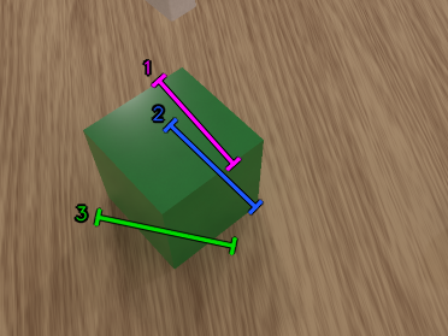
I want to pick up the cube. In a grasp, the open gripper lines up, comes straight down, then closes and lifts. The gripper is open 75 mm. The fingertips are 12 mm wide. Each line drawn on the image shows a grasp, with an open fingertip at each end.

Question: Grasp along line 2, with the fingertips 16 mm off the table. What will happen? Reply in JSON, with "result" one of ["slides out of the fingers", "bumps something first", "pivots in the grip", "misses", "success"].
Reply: {"result": "success"}
